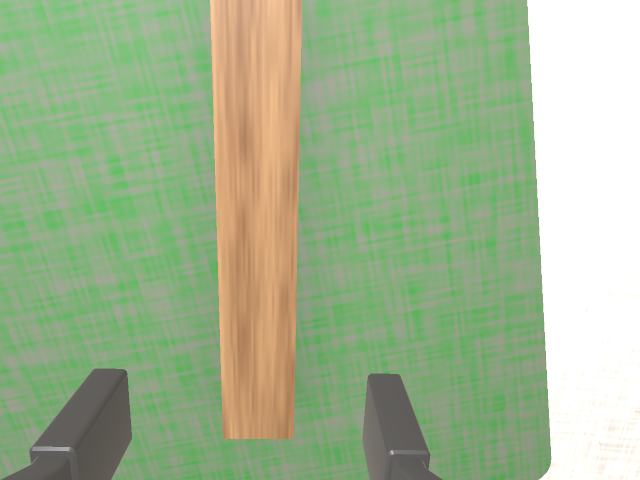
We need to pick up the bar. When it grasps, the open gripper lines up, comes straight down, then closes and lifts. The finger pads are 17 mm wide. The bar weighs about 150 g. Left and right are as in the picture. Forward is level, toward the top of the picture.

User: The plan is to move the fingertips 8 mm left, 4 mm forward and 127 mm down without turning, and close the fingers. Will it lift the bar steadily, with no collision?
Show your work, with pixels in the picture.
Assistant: Open fingertips: [203, 243] and [316, 247]
Their height above the table: 23 mm
Way in: clear.
The fingers overlap it by 4 mm from their tips.
Width at the pads: 39 mm
Once gripped, the pads press on it head-on.
Weight: about 150 g
Center of mass: [259, 237], 2 mm horizontally from the middle of where it's gripped
The pads can hold that.
Answer: Yes.
